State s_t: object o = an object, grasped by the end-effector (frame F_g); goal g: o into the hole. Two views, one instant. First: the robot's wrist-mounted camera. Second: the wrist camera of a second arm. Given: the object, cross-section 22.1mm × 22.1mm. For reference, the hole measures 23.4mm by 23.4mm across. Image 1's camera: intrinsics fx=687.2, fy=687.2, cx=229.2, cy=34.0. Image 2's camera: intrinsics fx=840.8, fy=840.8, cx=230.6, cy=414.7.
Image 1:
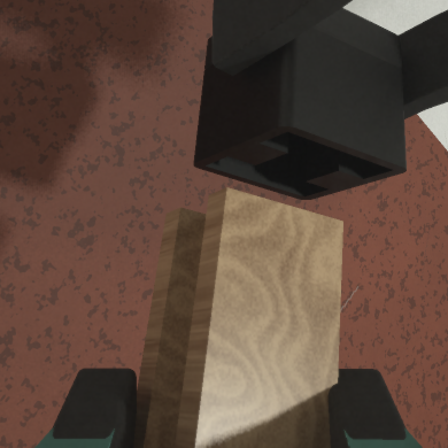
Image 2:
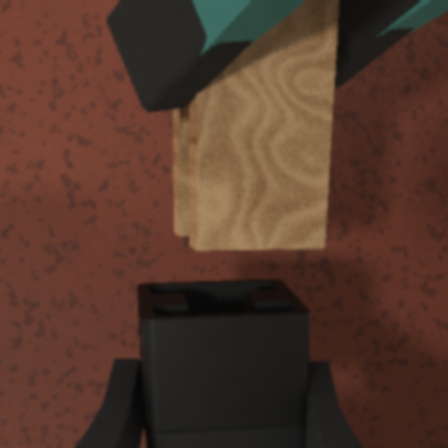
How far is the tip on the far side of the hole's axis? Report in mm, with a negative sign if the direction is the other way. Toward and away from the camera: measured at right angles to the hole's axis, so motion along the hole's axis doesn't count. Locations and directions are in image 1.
+0.5

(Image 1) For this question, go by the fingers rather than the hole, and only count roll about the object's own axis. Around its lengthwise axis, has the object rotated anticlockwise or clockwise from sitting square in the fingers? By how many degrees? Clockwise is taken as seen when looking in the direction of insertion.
clockwise, 30°

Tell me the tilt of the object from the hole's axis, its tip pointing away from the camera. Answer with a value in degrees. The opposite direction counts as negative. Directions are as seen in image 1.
0

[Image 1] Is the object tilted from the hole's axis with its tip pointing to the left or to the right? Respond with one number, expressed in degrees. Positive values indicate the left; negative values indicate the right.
-2

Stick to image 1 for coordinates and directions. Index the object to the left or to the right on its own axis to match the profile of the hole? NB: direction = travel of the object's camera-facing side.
right
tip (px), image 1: (251, 217)
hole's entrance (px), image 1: (297, 168)
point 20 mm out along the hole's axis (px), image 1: (292, 286)
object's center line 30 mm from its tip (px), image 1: (230, 416)
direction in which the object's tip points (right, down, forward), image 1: [0.12, -0.86, 0.50]
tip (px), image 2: (245, 239)
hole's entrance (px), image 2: (218, 297)
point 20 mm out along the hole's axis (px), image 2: (216, 179)
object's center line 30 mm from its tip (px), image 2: (250, 57)
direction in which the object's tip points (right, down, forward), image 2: [-0.02, 0.94, 0.34]
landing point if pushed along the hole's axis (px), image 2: (245, 290)
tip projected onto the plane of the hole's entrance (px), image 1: (254, 166)
